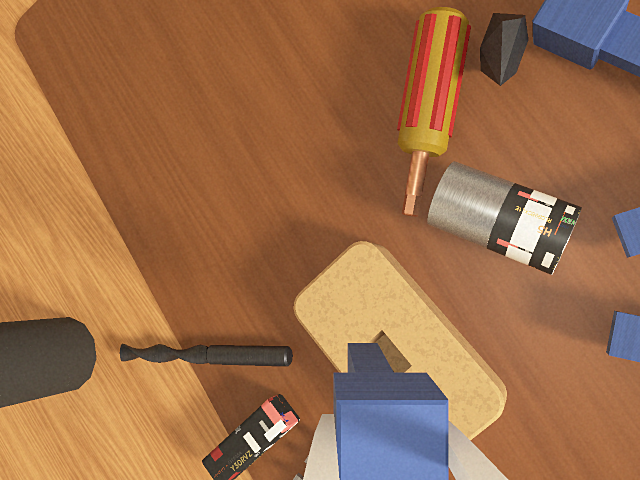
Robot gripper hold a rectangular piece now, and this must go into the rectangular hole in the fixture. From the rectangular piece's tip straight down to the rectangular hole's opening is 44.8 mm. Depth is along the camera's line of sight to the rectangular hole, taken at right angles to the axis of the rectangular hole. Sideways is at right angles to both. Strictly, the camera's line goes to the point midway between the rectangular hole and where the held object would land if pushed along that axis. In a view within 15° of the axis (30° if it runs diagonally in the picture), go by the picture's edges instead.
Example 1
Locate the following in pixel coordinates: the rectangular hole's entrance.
(385, 357)
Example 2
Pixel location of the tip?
(362, 366)
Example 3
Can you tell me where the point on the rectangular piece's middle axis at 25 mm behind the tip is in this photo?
(367, 380)
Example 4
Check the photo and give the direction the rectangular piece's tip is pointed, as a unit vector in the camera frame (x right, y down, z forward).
[0.00, 0.00, 1.00]
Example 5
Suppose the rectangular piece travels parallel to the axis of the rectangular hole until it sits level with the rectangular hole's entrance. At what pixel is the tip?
(388, 354)
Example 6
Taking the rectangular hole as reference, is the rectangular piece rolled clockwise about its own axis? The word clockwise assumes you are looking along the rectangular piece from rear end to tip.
Yes
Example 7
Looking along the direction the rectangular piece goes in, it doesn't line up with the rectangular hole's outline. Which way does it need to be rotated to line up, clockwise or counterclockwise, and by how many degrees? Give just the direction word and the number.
counterclockwise 42
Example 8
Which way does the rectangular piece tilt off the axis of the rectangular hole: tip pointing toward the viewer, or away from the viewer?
Away
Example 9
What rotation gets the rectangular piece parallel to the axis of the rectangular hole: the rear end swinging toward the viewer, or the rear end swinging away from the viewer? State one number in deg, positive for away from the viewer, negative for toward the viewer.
16
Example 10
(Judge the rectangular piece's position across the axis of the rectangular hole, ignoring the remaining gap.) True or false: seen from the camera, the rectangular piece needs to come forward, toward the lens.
False
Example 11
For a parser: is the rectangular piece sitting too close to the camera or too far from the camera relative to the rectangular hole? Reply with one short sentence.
It is too close to the camera.
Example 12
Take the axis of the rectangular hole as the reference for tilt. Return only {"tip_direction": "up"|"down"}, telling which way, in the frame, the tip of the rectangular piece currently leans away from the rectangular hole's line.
{"tip_direction": "up"}
